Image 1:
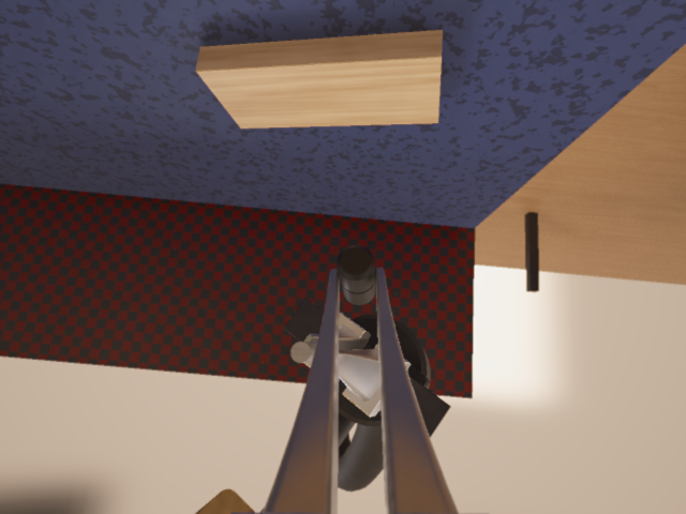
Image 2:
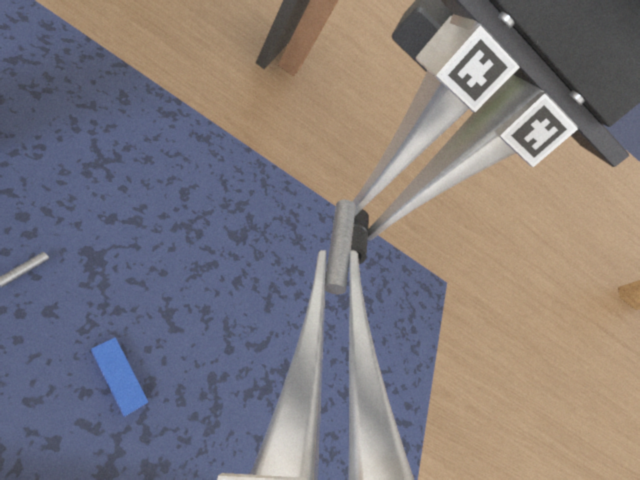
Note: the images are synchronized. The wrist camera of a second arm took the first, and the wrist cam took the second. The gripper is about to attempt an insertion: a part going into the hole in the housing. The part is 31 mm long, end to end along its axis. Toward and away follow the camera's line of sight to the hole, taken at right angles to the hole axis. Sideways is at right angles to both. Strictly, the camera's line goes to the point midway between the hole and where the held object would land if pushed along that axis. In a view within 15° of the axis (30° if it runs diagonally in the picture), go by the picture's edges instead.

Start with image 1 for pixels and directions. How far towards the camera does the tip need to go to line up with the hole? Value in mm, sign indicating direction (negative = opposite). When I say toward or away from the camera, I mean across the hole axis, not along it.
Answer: -10.5
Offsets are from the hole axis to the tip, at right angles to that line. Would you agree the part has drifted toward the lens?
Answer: Yes
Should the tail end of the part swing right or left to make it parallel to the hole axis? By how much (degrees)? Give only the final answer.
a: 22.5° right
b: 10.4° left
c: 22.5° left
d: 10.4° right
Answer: b
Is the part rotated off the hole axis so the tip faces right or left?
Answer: left
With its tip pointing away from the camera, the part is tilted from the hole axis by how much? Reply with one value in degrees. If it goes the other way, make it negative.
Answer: -6.6
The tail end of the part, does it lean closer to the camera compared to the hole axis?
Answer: no
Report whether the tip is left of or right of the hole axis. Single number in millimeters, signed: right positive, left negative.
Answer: -25.1
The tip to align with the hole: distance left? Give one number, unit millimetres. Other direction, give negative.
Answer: -25.1
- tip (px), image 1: (300, 352)
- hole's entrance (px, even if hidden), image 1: (359, 289)
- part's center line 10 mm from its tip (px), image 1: (309, 352)
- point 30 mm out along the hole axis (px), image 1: (362, 314)
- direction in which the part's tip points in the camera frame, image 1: [-0.20, -0.22, -0.96]
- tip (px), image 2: (345, 205)
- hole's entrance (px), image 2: (352, 256)
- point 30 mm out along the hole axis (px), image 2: (345, 322)
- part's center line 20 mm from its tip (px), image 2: (339, 257)
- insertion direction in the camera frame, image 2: [0.13, -0.70, 0.70]
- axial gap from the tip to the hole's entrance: 2.6 mm
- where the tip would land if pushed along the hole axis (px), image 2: (346, 200)
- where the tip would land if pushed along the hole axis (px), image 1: (299, 350)
